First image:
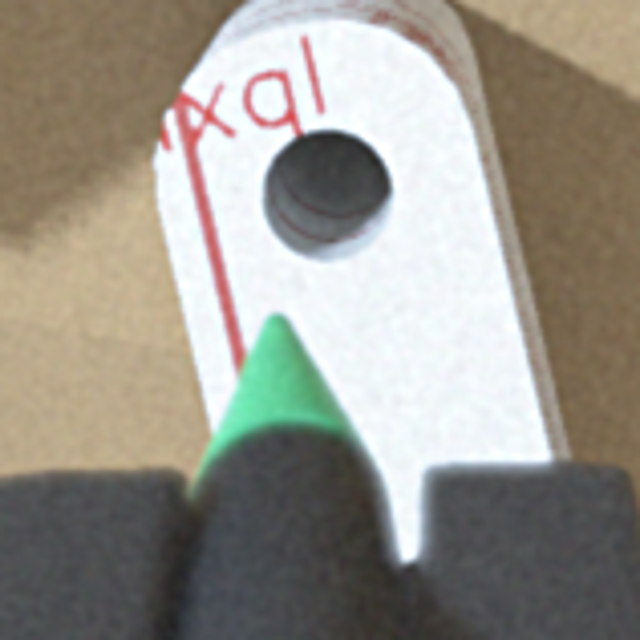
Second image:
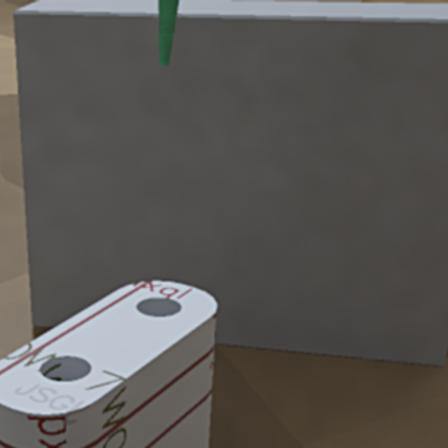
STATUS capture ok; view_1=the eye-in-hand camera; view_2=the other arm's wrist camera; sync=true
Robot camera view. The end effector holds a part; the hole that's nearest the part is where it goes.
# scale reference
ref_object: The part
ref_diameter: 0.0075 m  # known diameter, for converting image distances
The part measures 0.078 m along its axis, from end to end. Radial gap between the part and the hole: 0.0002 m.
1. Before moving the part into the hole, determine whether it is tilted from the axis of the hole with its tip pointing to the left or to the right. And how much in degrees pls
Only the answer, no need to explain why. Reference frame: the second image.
3° left
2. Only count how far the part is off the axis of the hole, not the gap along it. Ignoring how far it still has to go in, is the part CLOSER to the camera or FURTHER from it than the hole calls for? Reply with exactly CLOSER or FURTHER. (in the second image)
FURTHER
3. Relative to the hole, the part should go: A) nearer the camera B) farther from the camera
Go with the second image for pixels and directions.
A
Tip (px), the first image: (276, 327)
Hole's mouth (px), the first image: (327, 195)
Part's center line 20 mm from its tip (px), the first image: (283, 427)
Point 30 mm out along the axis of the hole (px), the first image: (298, 294)
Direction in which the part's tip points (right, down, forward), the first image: [-0.09, 0.03, 1.00]
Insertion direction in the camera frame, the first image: [-0.01, 0.04, 1.00]
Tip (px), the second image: (164, 64)
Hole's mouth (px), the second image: (158, 306)
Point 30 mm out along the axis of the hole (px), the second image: (162, 132)
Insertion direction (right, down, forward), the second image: [0.01, 0.87, 0.49]
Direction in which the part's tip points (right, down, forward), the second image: [-0.04, 0.84, 0.54]
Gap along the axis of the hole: 40 mm
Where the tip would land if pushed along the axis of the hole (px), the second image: (159, 305)
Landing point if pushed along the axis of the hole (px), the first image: (320, 187)
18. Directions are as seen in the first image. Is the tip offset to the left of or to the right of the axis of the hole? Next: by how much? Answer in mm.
0 mm
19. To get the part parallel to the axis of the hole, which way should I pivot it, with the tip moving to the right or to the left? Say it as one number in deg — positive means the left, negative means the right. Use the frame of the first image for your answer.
-4
